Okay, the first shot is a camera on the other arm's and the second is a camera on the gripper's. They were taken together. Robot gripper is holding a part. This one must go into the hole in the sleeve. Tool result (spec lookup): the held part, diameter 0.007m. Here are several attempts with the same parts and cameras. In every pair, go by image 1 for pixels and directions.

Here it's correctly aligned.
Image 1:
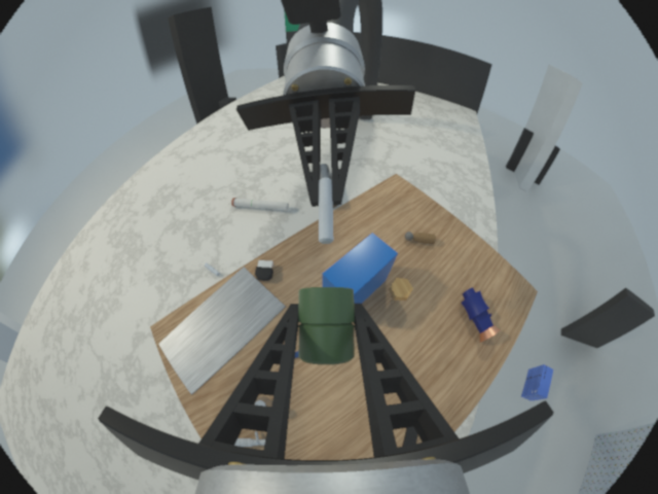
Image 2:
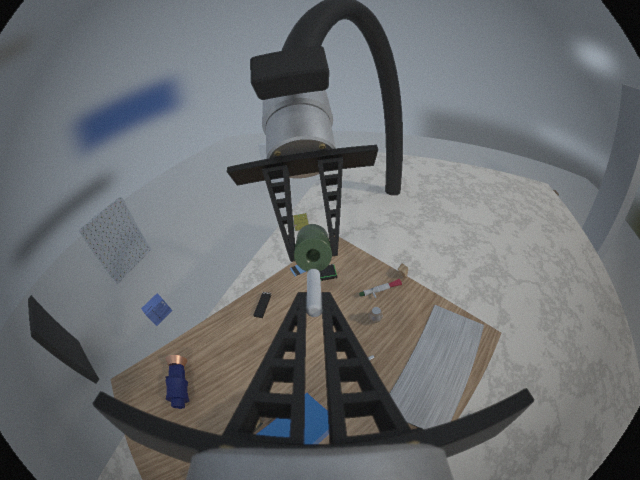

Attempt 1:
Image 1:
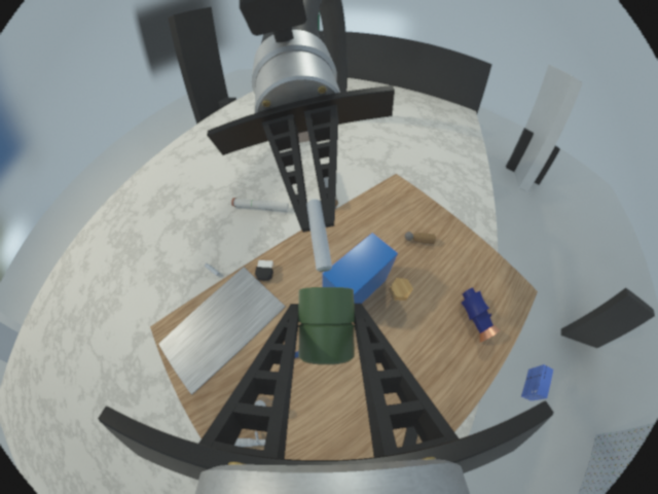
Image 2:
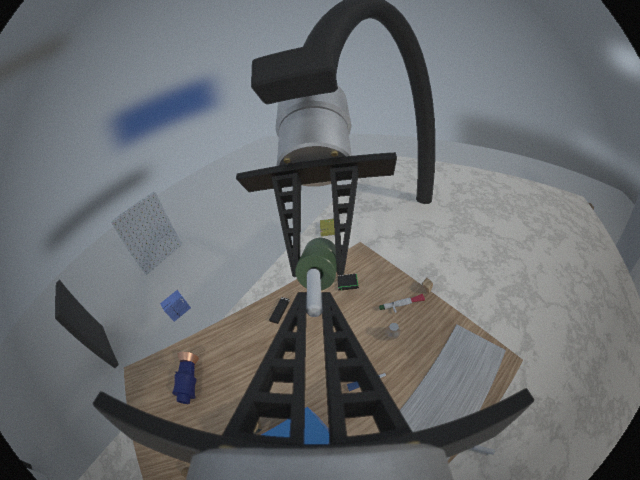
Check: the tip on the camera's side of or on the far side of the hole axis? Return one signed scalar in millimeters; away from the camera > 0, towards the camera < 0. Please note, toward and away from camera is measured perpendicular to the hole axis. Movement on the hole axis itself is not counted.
-5

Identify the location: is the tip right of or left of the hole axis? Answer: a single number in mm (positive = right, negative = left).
-1
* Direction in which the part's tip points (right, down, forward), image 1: [0.15, 0.93, -0.34]

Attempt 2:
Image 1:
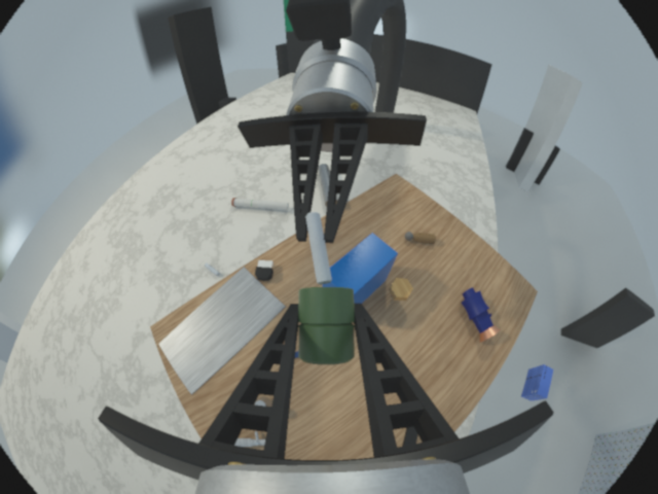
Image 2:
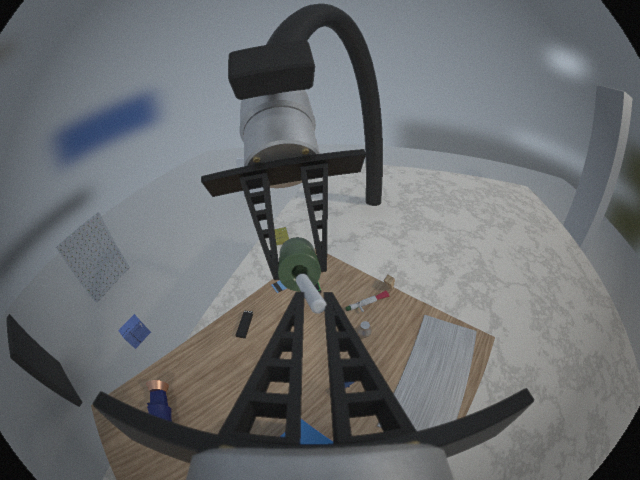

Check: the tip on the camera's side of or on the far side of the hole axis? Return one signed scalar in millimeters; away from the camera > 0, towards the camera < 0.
2

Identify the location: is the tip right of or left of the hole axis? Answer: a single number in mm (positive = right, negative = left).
-1
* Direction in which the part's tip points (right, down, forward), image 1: [0.17, 0.96, -0.23]

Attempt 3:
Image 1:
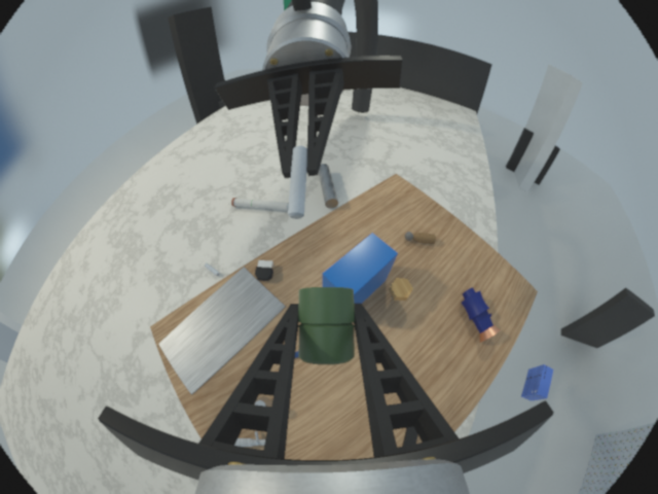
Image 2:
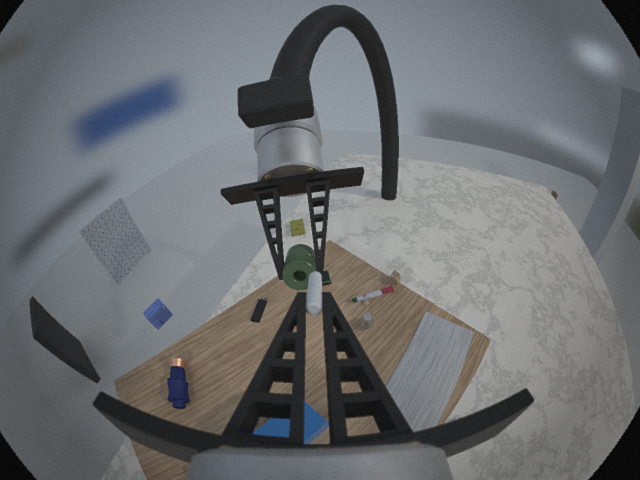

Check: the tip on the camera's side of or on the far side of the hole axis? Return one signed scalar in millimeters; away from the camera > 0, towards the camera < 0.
-15

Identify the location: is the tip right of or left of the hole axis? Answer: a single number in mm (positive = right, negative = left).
-14
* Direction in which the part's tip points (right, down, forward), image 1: [-0.03, 0.98, -0.21]

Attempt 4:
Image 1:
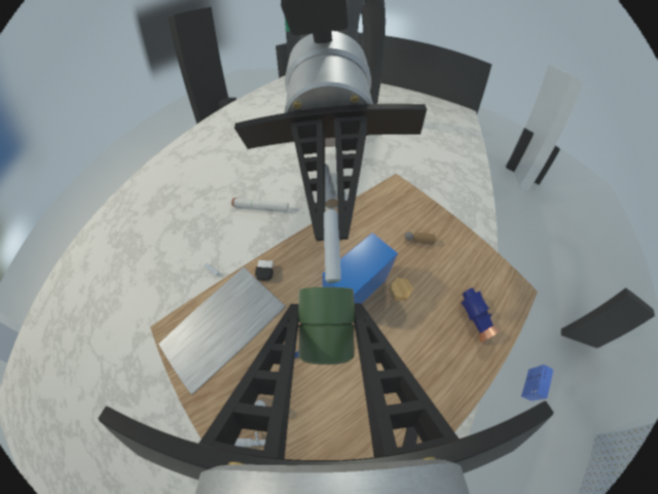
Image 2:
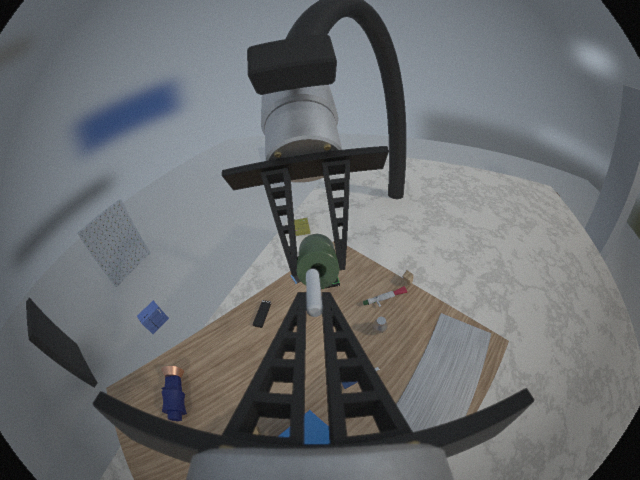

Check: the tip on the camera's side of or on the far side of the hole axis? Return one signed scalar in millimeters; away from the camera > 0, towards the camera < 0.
-1

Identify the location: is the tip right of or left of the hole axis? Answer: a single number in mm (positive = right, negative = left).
3
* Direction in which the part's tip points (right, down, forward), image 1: [0.02, 0.95, -0.32]

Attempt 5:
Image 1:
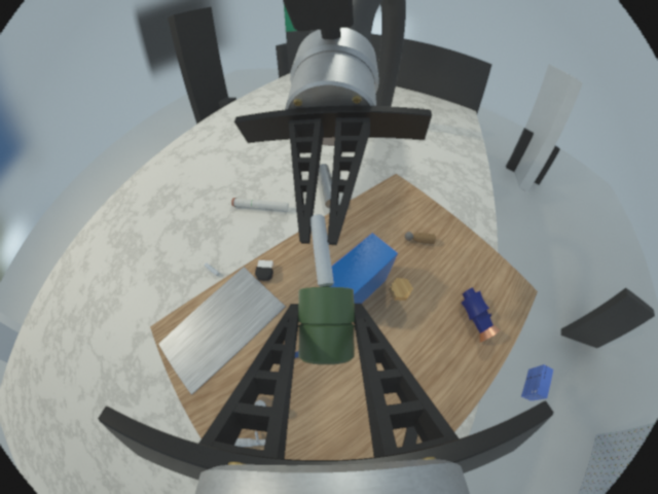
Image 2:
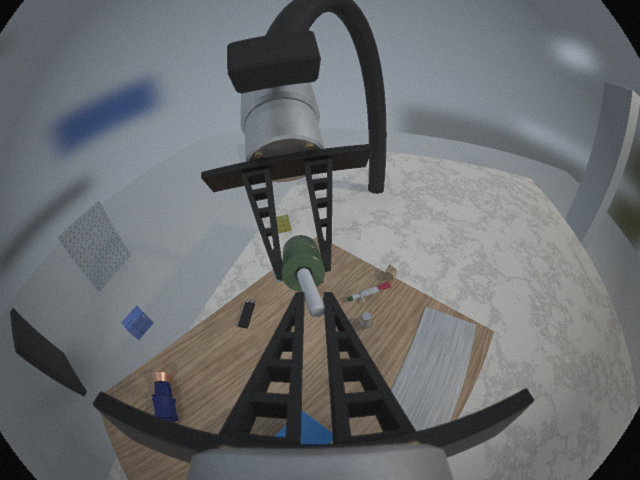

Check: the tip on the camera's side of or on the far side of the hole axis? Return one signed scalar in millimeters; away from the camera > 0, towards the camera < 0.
-2

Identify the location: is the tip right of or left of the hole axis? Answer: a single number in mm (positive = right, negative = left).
0
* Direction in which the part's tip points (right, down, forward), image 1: [0.12, 0.93, -0.34]
